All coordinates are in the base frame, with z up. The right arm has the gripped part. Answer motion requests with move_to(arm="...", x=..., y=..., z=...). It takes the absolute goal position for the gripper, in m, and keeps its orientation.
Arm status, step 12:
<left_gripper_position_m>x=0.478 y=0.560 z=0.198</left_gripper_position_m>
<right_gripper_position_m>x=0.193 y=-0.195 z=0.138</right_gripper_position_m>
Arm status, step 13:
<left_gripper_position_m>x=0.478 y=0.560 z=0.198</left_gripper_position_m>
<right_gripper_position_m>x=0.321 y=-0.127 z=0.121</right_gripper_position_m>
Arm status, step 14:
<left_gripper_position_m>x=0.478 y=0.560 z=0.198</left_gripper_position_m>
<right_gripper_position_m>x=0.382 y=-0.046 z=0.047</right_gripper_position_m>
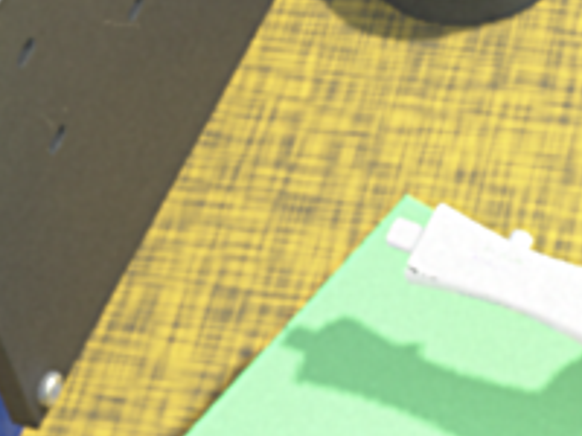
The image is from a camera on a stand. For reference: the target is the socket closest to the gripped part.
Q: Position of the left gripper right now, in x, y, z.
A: x=0.478 y=0.560 z=0.198
